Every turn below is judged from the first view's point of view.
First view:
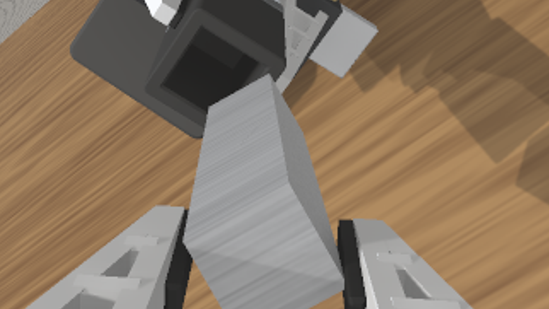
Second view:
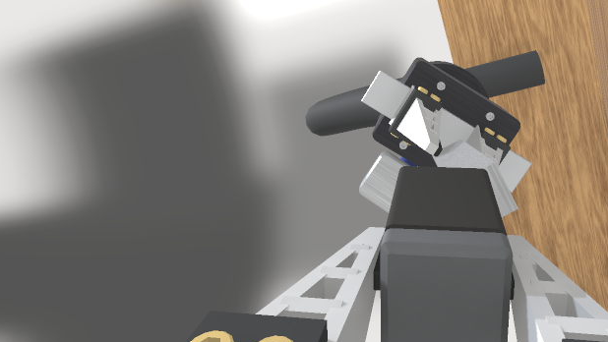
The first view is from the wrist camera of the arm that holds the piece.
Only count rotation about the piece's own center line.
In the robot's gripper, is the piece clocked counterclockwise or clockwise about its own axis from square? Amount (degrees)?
counterclockwise, 32°
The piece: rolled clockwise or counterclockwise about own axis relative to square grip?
counterclockwise
